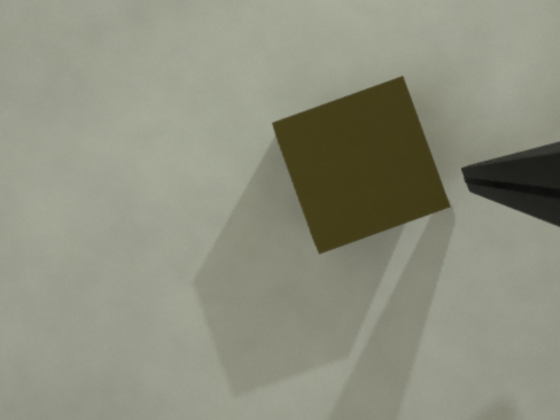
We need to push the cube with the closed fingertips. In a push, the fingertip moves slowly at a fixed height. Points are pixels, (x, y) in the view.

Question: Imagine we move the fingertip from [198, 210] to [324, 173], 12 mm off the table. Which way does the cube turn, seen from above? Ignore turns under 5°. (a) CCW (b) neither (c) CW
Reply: b
